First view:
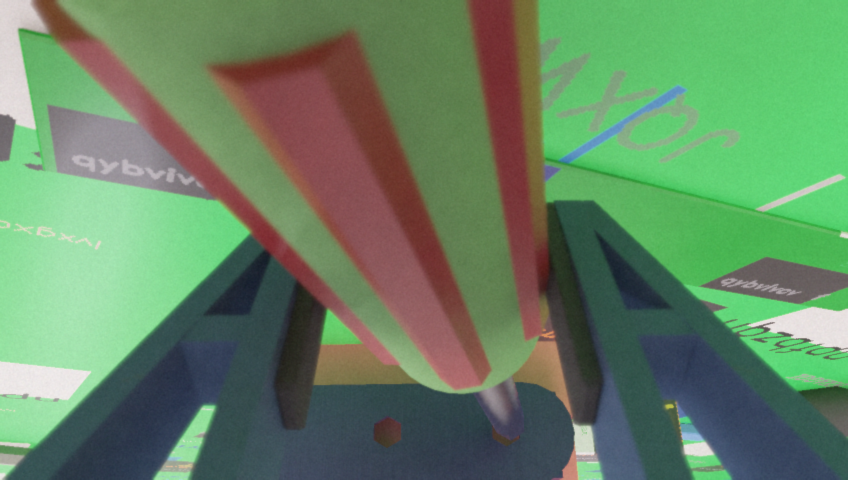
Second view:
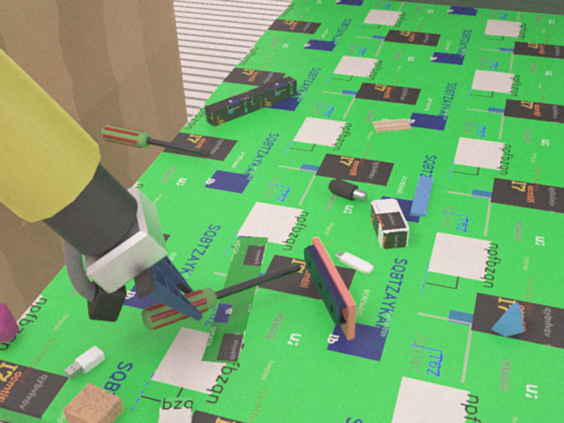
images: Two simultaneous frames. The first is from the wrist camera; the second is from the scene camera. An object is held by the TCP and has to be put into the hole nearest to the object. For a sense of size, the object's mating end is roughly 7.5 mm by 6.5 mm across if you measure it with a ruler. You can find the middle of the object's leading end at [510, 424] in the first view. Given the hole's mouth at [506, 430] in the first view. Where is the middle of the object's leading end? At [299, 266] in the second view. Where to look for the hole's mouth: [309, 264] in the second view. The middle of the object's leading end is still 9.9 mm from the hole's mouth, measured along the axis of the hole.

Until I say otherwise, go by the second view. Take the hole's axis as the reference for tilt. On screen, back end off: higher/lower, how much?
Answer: Lower, 6.2°
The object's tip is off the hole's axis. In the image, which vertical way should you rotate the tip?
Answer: Down
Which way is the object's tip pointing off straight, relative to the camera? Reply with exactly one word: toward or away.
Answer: away
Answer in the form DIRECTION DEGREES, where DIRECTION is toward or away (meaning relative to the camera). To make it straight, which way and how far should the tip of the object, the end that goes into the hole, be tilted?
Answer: toward 7.0
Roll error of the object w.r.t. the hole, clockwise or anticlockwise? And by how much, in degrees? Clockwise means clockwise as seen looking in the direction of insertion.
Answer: 0.0°
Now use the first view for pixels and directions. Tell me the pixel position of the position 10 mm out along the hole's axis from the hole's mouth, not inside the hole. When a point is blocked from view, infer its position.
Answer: [509, 423]
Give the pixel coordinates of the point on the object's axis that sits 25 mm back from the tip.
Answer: [502, 405]
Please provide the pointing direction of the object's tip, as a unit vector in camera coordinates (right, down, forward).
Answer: [0.17, 0.42, 0.89]
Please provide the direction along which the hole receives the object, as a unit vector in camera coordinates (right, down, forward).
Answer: [0.00, 0.43, 0.90]
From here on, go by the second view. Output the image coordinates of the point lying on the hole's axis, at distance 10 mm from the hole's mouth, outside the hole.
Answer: [299, 267]
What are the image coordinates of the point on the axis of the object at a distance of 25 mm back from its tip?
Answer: [274, 275]
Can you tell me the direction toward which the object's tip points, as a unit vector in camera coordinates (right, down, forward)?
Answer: [0.90, -0.28, 0.34]
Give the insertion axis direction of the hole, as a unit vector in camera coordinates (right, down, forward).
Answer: [0.96, -0.19, 0.21]
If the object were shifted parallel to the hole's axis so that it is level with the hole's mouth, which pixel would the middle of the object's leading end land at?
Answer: [309, 264]
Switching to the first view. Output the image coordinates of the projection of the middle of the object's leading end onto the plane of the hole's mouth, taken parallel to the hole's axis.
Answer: [506, 430]
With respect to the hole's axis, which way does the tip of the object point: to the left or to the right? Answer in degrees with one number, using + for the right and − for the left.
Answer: 9.4
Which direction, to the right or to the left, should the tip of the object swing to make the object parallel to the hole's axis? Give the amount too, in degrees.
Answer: left, 9.4°
